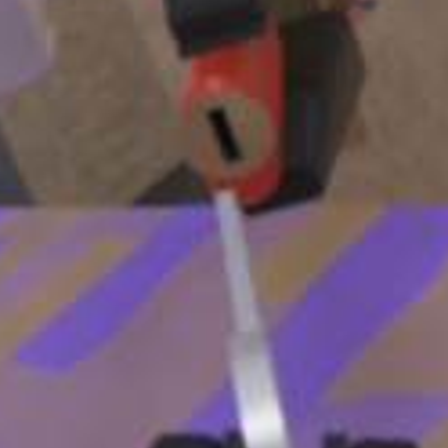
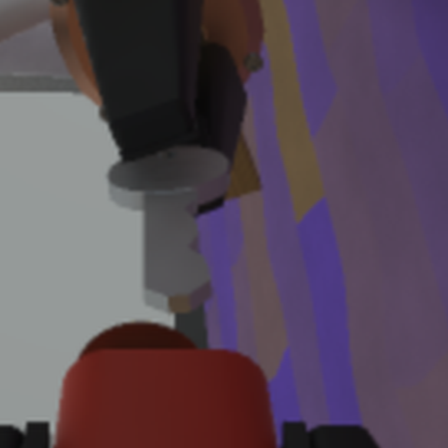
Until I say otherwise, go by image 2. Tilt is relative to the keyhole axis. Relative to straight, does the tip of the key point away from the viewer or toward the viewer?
toward

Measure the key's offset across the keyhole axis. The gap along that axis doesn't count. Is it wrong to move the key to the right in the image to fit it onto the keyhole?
Yes

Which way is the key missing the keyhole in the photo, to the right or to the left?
It's missing it to the right.

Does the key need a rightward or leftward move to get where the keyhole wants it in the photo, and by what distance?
Leftward, 4.5 mm
